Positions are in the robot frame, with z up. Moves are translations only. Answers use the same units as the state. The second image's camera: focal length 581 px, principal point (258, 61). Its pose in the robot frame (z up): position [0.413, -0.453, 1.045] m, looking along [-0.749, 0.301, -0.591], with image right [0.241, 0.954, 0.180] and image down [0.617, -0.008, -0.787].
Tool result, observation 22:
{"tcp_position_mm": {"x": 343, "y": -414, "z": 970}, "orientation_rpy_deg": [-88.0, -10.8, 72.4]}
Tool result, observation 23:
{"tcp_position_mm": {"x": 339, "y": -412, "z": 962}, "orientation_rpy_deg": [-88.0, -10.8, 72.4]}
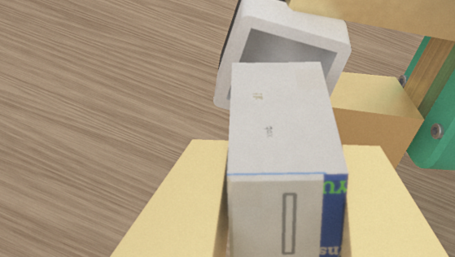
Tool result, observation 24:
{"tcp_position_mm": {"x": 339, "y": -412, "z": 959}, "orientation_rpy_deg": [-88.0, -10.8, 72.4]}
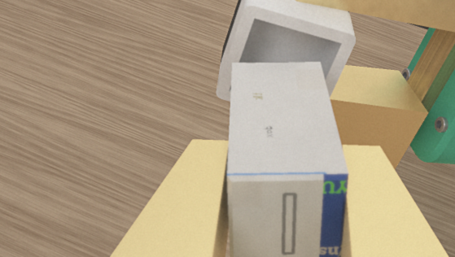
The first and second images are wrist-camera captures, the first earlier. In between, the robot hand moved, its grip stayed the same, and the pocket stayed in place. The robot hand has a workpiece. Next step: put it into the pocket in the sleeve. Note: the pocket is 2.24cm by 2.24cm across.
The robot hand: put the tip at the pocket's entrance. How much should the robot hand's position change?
{"x": -7, "y": 3, "z": 4}

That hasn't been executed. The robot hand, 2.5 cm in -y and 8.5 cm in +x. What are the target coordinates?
{"x": 424, "y": -437, "z": 959}

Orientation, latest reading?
[-88.0, -10.8, 72.4]
